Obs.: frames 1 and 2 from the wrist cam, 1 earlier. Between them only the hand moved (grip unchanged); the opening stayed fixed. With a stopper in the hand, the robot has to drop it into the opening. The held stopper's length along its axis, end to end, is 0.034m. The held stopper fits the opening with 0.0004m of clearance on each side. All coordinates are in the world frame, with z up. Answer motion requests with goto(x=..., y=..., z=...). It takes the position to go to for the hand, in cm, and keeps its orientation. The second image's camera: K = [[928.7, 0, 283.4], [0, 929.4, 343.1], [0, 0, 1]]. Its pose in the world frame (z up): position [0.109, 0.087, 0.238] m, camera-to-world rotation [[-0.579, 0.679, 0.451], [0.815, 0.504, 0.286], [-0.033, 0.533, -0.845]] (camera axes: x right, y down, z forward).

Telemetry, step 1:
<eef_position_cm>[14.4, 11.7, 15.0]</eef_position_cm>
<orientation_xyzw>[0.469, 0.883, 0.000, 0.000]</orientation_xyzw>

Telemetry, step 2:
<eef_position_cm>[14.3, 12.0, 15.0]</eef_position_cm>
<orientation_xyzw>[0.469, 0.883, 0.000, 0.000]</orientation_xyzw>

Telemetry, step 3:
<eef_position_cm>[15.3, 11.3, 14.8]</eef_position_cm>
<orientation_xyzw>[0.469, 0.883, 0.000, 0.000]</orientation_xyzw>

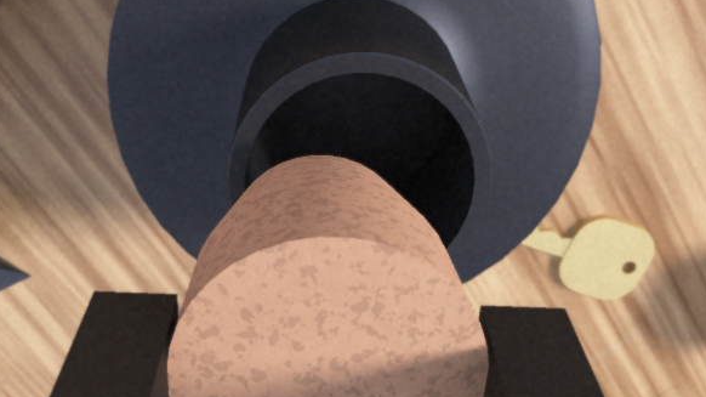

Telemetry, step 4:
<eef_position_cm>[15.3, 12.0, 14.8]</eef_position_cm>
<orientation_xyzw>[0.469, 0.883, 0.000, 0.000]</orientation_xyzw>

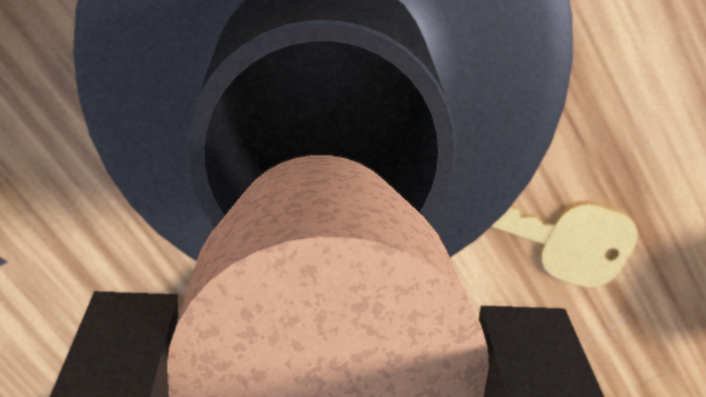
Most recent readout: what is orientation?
[0.469, 0.883, 0.000, 0.000]

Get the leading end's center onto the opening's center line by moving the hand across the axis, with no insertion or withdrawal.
goto(x=14.7, y=11.6, z=14.8)

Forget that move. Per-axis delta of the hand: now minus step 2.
[1.0, 0.0, -0.2]
